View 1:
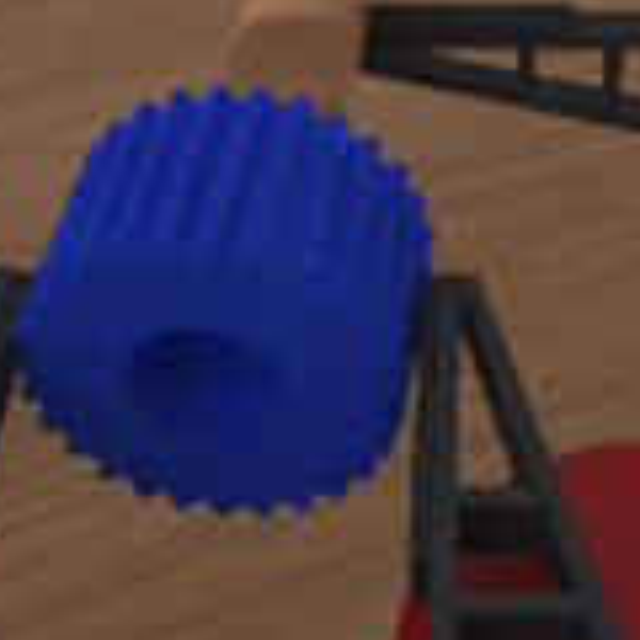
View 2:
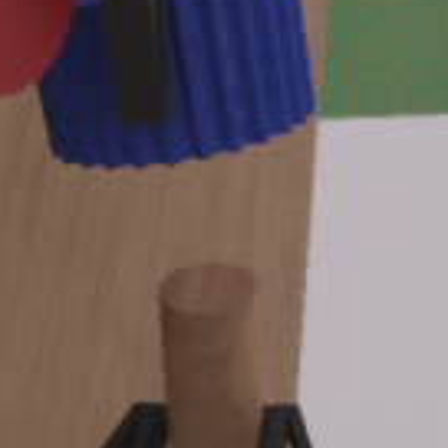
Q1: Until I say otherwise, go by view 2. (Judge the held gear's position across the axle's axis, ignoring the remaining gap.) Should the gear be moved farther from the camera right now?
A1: No
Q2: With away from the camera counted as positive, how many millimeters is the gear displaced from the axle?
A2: 1.8 mm
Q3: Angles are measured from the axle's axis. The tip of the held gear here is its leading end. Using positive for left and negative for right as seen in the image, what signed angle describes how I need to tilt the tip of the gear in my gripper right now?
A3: 6.7°
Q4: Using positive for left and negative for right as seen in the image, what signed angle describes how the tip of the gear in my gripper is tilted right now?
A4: -6.7°
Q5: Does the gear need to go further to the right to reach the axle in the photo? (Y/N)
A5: Y
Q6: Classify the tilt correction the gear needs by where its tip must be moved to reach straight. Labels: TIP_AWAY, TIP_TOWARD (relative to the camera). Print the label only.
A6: TIP_AWAY
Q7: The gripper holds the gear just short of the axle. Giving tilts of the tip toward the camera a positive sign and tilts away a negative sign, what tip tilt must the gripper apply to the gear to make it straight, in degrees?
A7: -7.9°
